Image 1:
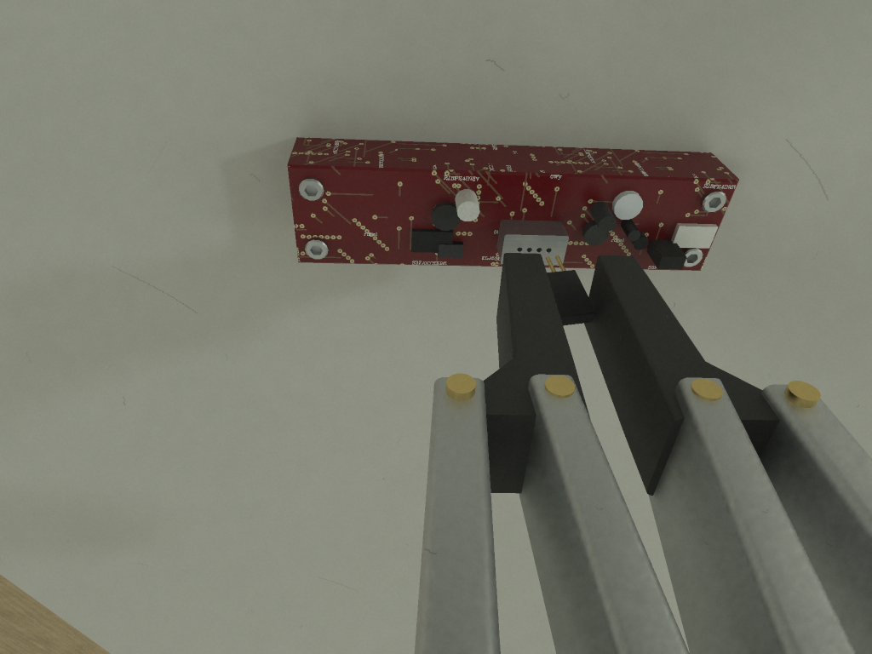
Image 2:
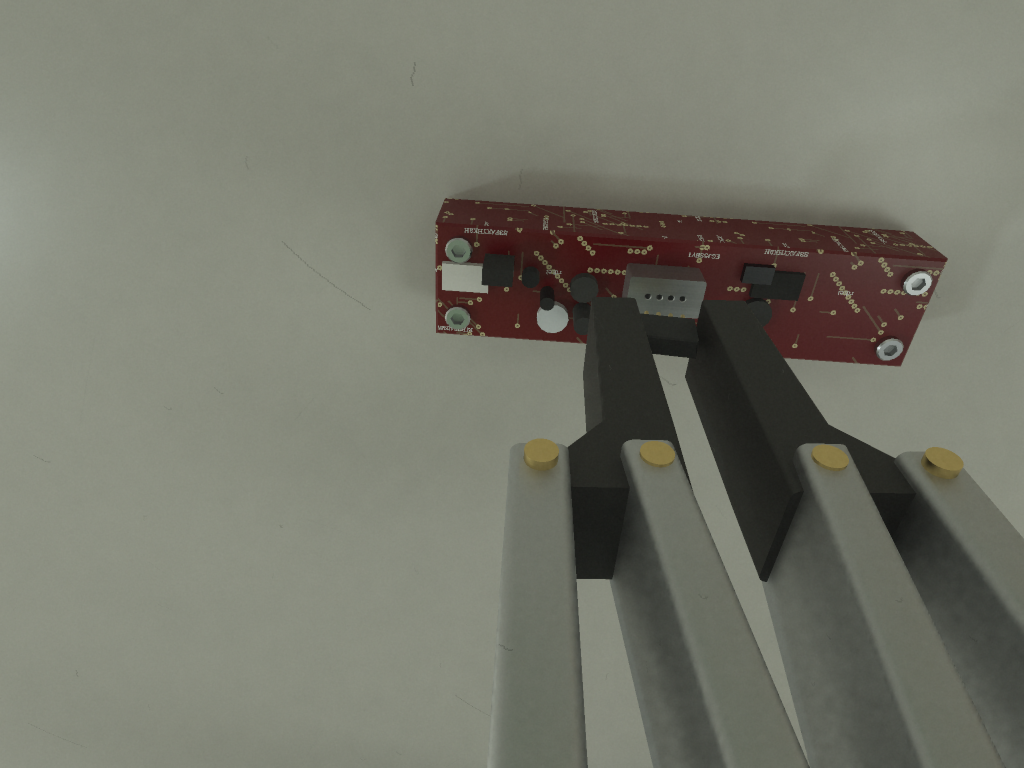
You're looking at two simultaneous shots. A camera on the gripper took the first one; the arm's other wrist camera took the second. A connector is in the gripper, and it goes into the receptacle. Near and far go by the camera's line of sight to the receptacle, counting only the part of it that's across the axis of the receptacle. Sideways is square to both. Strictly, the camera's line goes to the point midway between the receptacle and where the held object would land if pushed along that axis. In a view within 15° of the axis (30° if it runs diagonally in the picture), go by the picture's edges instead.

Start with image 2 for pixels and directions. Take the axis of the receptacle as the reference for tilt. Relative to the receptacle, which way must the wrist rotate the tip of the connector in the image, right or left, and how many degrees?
Left, 4 degrees
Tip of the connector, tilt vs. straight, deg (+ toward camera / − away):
-12°
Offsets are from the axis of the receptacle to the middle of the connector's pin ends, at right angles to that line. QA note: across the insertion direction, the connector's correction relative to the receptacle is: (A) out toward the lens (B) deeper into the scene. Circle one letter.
A
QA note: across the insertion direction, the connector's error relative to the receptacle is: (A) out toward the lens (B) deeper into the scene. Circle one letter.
B
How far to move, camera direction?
0.8 mm toward the camera.
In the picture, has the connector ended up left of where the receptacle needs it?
Yes
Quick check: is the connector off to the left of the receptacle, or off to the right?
It's off to the left.
